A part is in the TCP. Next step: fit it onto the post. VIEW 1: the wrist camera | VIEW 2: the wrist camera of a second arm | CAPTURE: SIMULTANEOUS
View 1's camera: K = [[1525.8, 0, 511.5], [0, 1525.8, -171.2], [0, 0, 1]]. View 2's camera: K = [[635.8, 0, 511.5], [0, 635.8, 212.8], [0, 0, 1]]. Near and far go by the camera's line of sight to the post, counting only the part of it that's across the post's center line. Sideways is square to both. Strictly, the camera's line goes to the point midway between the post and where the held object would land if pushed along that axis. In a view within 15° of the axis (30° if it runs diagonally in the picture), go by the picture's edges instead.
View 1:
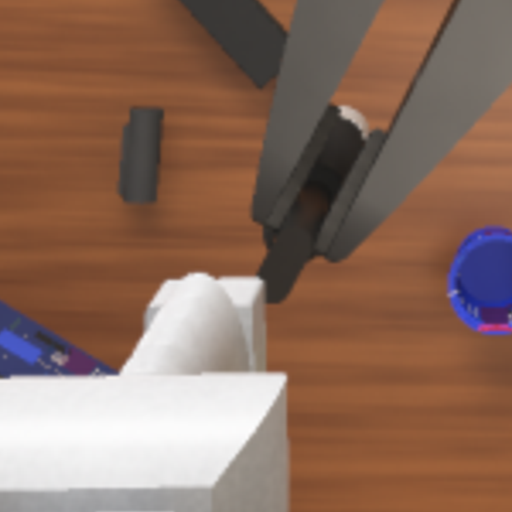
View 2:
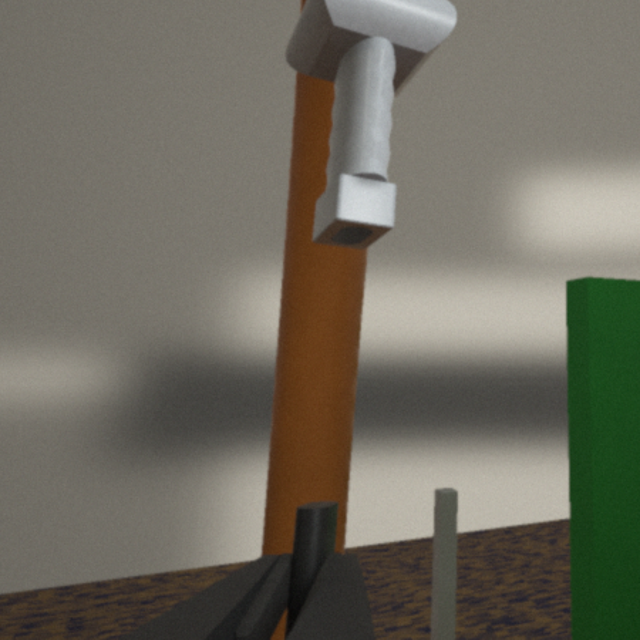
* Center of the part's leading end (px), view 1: x=215, y=357
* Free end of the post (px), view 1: x=282, y=265
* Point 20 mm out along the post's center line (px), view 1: x=261, y=314
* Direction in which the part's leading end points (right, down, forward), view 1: [-0.01, -0.03, 1.00]
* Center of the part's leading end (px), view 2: x=351, y=235
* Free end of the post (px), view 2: x=318, y=504
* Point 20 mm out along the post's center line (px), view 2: x=328, y=388
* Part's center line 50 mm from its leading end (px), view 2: x=368, y=20
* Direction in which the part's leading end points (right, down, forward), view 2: [0.01, 0.94, -0.33]
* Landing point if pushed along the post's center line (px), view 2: x=330, y=507
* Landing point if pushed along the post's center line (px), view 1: x=277, y=229
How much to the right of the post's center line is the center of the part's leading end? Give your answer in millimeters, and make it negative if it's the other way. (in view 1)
-2.9
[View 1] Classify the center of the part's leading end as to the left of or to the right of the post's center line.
Left
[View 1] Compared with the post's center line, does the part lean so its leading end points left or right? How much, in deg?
0 degrees
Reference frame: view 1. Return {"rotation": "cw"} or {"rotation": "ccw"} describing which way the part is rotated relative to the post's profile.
{"rotation": "ccw"}
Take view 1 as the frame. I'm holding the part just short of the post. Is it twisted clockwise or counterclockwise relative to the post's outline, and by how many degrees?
Counterclockwise, 29 degrees.
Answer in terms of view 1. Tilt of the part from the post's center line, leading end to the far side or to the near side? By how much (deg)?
0 degrees
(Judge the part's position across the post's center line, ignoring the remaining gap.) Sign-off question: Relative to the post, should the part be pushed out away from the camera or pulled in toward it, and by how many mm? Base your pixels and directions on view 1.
Out away from the camera, 4.4 mm
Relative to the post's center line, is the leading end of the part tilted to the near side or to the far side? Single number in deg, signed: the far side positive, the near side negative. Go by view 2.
0
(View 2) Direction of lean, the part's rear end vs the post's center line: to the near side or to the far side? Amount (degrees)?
0 degrees
